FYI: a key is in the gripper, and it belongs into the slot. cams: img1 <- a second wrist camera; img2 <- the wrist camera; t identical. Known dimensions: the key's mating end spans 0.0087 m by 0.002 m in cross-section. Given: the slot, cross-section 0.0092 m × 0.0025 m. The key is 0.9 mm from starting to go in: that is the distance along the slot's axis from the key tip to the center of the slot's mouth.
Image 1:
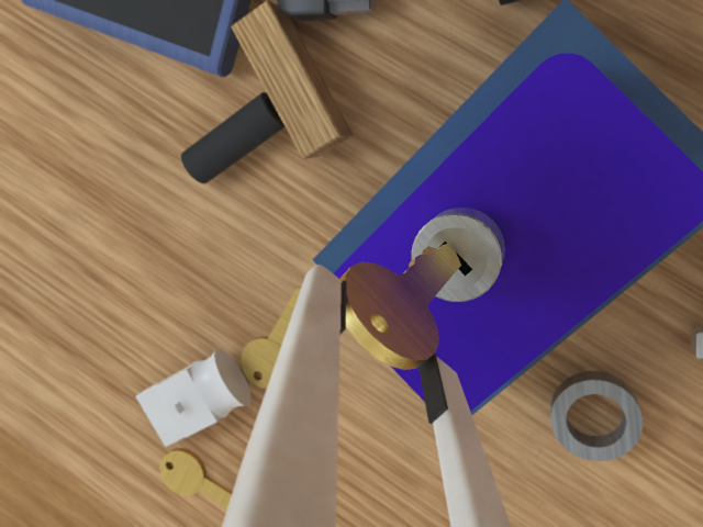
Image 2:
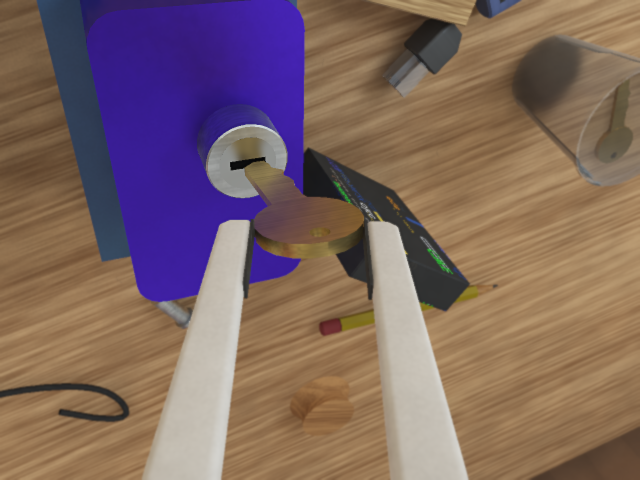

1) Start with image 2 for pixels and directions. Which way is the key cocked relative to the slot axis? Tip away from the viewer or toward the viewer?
Away

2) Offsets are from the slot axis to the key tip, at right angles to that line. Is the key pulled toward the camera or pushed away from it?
pushed

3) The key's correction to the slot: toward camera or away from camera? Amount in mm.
Toward camera, 1.3 mm.

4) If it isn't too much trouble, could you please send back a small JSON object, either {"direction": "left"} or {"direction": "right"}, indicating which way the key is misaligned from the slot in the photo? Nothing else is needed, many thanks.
{"direction": "right"}

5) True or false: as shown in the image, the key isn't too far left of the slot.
True

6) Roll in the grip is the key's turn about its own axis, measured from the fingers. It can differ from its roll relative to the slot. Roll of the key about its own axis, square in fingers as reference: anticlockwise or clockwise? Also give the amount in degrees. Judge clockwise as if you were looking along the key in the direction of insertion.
Anticlockwise, 4°

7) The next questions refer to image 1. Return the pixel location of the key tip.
(448, 250)

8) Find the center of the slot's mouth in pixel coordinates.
(455, 258)

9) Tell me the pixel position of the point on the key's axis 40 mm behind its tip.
(385, 316)

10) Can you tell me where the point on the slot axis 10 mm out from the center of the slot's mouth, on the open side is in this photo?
(449, 267)

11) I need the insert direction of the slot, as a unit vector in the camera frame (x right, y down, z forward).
[0.28, -0.20, 0.94]

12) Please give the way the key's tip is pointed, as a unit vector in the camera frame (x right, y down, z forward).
[0.41, -0.32, 0.86]

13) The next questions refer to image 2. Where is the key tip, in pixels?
(258, 165)

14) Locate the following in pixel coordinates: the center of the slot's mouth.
(248, 163)

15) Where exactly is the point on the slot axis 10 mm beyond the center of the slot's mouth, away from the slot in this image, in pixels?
(258, 183)

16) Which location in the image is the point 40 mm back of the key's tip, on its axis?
(310, 227)

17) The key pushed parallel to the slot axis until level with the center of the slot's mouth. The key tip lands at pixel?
(257, 163)

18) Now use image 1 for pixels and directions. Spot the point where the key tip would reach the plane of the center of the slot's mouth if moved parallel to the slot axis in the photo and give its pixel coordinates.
(449, 249)
